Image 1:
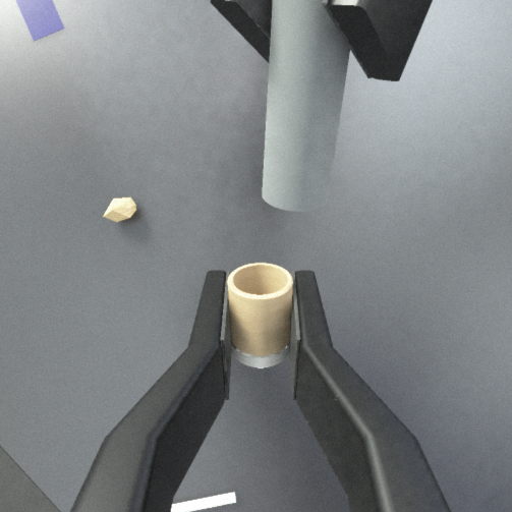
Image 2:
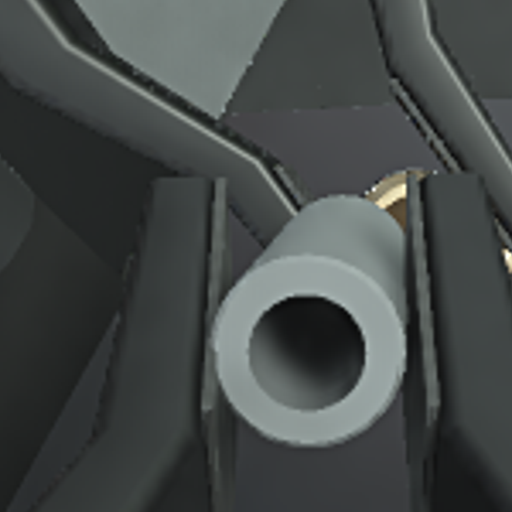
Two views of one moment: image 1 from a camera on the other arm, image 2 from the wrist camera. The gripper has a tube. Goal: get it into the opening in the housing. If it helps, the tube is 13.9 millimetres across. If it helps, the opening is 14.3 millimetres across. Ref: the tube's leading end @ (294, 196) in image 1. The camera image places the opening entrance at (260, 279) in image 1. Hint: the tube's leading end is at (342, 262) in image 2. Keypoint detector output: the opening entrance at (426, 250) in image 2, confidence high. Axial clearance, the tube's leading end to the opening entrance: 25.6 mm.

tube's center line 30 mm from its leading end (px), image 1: (311, 33)
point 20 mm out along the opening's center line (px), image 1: (259, 206)
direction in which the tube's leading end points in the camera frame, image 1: [-0.05, 0.78, 0.62]
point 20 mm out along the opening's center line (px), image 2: (439, 271)
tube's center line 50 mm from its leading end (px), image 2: (309, 346)
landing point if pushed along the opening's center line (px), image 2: (339, 236)
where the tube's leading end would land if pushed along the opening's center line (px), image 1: (290, 295)

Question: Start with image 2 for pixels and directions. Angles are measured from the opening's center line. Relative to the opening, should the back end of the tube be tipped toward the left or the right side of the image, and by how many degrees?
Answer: Toward the right side, 4 degrees

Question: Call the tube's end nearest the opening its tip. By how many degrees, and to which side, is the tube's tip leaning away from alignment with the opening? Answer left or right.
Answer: 4 degrees, right

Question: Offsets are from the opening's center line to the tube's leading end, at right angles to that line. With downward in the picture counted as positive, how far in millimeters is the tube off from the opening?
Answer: -1.7 mm

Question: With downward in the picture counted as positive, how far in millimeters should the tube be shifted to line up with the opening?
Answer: +1.7 mm
